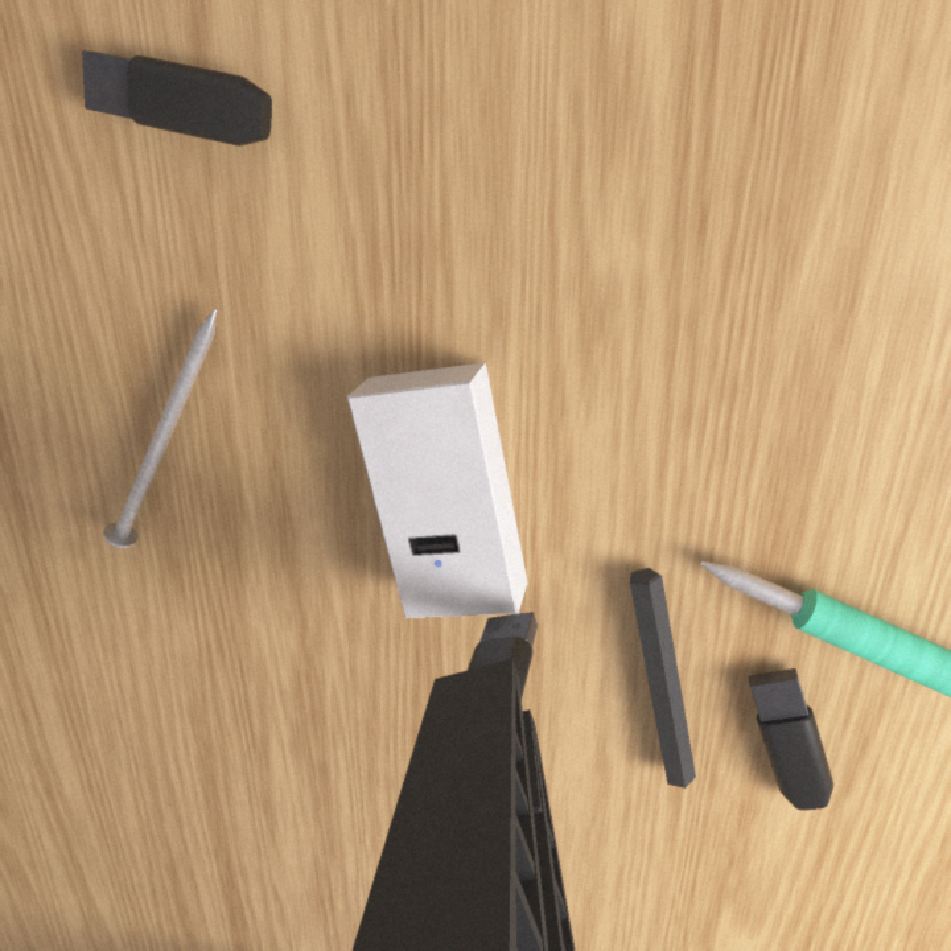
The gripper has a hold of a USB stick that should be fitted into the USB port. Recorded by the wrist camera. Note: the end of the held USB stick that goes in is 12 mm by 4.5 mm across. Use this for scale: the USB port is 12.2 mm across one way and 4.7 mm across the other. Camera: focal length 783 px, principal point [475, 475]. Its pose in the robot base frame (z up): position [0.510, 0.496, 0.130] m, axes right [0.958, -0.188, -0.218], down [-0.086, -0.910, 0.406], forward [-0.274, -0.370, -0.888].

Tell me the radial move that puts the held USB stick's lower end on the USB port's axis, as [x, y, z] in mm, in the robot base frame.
[-16.9, 21.2, 0.0]
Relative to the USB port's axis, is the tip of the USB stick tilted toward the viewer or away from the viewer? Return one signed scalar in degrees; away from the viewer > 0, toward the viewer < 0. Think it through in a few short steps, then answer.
Tip at [512, 621]
10 mm back along its center line: [505, 645]
If it were straight, that would be at [505, 645]
The difference has a component of 0.0 px toward the viewer
At about 3.39 px/mm, that's 0.0 / 3.39 = 0.0 mm
Its tail end leans asin(0.0 / 10) = 0° that way
So: 0
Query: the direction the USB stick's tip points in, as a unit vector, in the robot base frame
[0.00, 0.00, -1.00]
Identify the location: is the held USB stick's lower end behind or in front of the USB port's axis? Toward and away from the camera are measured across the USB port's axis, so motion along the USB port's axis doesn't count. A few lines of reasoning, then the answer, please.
Tip at [512, 621], USB port at [434, 545]
Gap along the axis ≈ 3.0 mm
Pushed straight in, it lands at [514, 614]
Its miss has a component of 32.7 px away from the viewer
Scale that way ≈ 3.33 px/mm
Offset = 32.7 / 3.33 = 9.8 mm
So: Behind
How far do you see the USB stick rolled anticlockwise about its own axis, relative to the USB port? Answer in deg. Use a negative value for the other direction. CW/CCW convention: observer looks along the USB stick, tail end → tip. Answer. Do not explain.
6
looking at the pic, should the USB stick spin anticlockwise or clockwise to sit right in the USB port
clockwise
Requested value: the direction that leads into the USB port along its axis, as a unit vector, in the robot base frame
[0.00, 0.00, -1.00]
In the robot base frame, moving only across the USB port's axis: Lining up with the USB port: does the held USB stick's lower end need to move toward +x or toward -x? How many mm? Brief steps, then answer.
Move to the right ≈ -25.3 mm, along [0.86, -0.50, 0.00]
Move away from the viewer ≈ -9.8 mm, along [-0.50, -0.86, 0.00]
x: -25.3 × 0.86 + -9.8 × -0.5 = -16.9 mm
So: -x, 16.9 mm
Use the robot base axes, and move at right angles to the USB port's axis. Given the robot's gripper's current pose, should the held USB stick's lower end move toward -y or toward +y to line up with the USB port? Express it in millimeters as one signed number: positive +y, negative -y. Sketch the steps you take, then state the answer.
Move to the right ≈ -25.3 mm, along [0.86, -0.50, 0.00]
Move away from the viewer ≈ -9.8 mm, along [-0.50, -0.86, 0.00]
y: -25.3 × -0.5 + -9.8 × -0.86 = 21.1 mm
So: 21.1
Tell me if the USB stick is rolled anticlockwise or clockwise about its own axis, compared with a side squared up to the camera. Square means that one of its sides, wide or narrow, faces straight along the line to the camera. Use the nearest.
Anticlockwise
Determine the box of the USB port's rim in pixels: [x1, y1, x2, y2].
[409, 535, 459, 554]
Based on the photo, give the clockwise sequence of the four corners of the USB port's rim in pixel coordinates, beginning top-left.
[409, 538], [455, 535], [459, 551], [413, 554]
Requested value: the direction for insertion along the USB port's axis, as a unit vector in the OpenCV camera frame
[0.22, -0.41, 0.89]
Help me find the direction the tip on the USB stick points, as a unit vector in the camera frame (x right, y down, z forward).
[0.22, -0.41, 0.89]
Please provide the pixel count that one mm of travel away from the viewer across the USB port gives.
3.4
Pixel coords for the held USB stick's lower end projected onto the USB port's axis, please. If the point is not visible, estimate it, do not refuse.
[430, 551]
